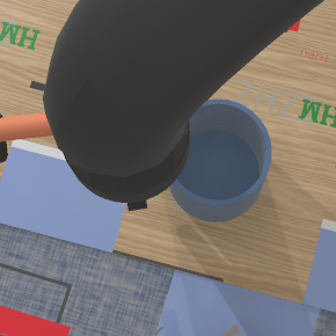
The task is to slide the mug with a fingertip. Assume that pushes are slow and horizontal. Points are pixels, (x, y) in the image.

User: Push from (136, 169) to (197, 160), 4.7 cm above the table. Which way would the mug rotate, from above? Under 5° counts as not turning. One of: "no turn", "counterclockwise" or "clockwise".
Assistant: no turn
